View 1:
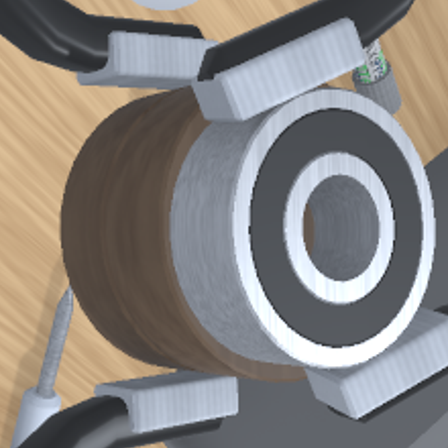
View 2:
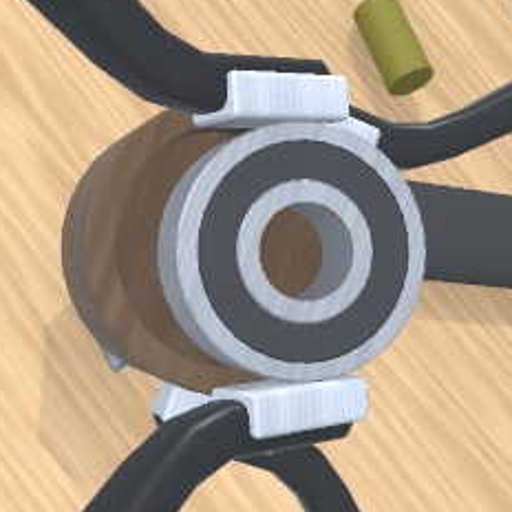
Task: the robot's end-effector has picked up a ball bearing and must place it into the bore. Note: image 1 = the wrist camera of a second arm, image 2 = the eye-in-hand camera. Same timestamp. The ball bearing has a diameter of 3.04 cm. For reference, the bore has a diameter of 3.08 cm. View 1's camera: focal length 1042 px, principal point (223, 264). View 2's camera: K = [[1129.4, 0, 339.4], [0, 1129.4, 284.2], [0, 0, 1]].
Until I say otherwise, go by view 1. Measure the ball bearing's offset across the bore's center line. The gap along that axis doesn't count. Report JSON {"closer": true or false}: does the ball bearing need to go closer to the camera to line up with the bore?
{"closer": false}
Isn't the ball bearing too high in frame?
No
